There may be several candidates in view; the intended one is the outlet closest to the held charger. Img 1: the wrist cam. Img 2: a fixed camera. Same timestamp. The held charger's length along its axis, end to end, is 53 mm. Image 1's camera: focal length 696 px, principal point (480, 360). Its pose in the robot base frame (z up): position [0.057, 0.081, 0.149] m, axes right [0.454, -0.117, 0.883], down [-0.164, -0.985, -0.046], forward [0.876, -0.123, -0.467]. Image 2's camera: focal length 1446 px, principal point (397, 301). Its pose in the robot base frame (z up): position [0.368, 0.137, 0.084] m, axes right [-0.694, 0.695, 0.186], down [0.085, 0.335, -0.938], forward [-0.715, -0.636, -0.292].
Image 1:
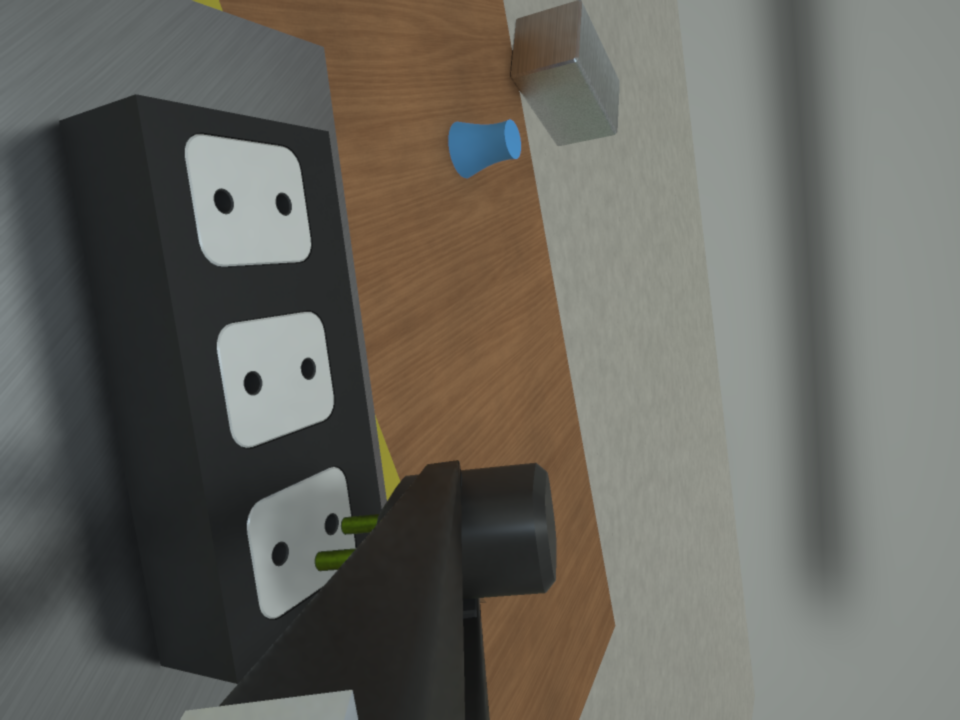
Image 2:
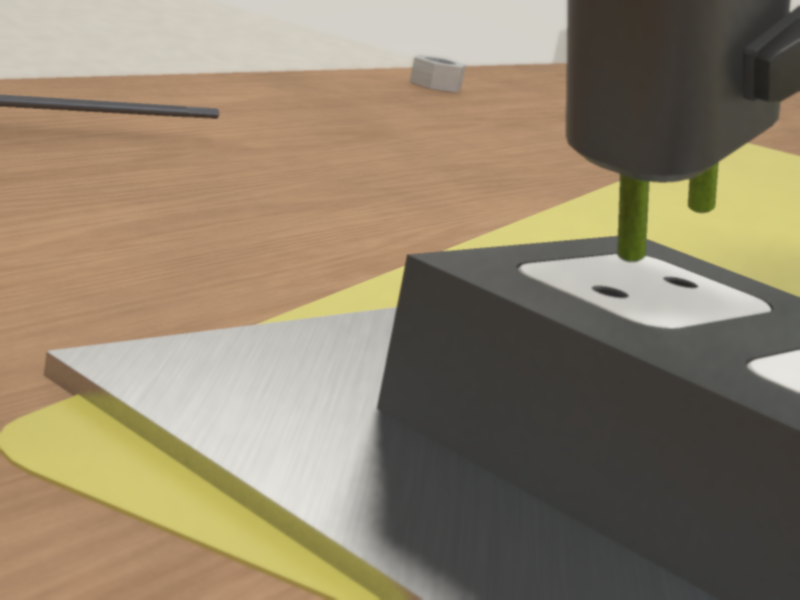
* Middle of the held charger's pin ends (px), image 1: (330, 542)
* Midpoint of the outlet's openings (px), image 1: (307, 538)
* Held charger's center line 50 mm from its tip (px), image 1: (537, 524)
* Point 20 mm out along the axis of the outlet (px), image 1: (372, 544)
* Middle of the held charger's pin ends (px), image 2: (667, 231)
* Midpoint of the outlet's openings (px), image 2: (646, 286)
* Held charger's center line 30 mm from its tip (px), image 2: (677, 48)
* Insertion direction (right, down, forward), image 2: [-0.19, 0.94, 0.29]
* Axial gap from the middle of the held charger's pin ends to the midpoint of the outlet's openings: 9 mm
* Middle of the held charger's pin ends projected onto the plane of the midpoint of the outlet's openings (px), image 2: (653, 286)
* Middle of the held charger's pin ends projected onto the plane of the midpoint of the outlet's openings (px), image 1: (302, 540)

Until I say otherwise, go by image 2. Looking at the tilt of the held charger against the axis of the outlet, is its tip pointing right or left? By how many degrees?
Right, 9°

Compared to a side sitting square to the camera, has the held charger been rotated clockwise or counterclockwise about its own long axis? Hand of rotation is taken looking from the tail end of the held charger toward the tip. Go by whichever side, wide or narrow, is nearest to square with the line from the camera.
Clockwise

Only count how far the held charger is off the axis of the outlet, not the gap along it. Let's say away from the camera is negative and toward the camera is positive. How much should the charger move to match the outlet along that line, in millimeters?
+1 mm

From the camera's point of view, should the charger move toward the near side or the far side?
Toward the near side.

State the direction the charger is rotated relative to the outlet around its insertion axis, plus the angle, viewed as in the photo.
counterclockwise, 3°

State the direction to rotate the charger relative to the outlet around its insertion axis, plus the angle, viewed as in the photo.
clockwise, 3°

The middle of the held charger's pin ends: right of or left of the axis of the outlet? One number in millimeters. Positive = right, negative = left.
1

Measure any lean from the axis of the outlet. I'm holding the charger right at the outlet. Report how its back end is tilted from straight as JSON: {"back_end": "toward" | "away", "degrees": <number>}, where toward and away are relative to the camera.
{"back_end": "toward", "degrees": 18}

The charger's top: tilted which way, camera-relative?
Toward the camera.

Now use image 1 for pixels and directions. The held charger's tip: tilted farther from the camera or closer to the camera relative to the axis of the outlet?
Closer

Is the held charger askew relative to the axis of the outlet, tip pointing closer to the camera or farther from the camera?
Closer
